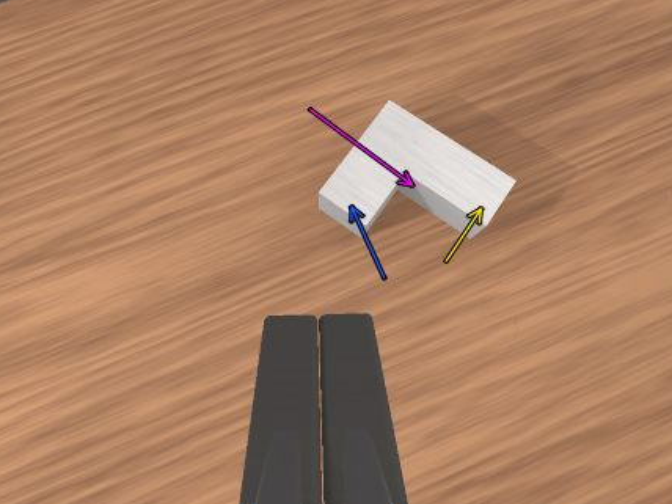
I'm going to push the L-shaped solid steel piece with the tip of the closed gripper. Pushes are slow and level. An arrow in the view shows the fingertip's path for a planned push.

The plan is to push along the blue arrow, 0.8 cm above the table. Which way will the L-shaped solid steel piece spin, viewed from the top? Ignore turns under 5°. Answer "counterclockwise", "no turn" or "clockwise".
clockwise
